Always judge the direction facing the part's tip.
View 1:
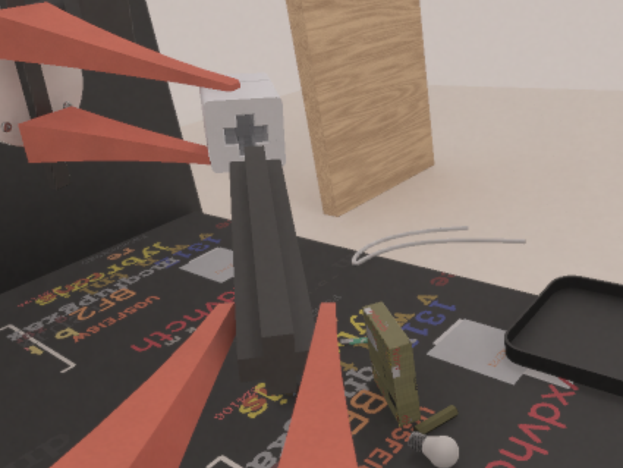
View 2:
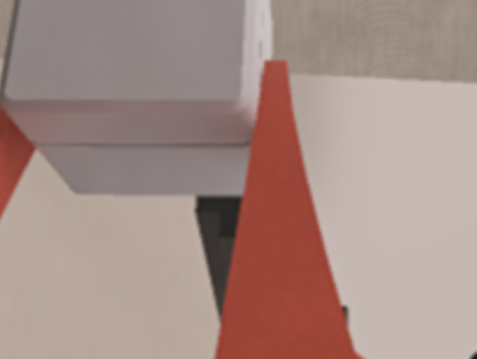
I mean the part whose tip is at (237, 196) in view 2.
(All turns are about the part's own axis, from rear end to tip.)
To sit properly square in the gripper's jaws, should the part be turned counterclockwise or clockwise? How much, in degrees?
2° clockwise
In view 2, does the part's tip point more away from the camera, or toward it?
Toward
